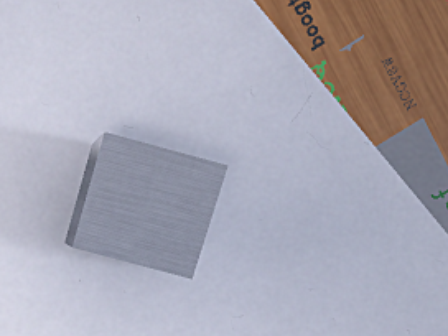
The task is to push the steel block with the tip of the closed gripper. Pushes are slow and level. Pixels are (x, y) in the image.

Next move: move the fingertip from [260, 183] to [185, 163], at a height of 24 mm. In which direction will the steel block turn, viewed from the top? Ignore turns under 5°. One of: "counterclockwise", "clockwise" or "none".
counterclockwise
